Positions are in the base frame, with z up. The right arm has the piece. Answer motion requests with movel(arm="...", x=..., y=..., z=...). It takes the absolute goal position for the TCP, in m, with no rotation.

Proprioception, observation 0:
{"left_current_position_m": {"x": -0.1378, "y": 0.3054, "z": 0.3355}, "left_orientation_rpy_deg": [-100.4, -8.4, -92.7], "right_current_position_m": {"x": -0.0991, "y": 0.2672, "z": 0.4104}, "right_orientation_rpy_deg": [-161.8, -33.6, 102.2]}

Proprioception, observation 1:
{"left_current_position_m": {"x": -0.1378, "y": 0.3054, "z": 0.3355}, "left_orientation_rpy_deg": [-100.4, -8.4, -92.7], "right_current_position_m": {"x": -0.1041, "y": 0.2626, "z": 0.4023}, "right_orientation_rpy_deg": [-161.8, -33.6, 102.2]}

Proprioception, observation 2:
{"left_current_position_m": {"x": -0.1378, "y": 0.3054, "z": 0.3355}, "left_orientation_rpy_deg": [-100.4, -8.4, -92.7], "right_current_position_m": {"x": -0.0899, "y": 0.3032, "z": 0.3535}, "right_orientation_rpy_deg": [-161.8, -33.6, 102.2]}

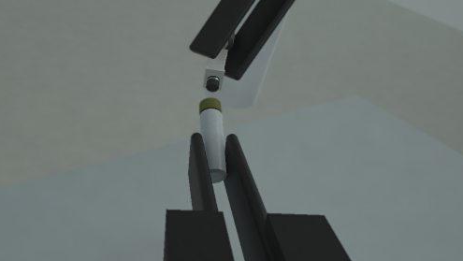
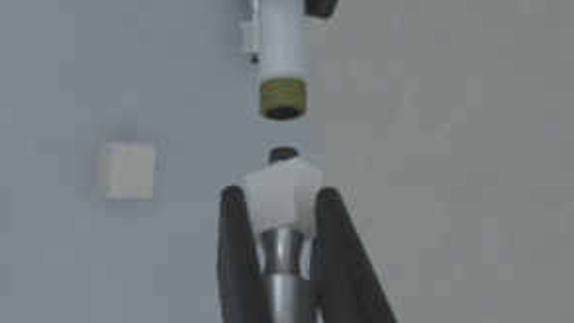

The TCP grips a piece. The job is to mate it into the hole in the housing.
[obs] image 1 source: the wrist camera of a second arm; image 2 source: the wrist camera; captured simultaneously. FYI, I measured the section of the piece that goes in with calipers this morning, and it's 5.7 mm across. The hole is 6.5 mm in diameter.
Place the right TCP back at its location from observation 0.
movel(arm="right", x=-0.0991, y=0.2672, z=0.4104)
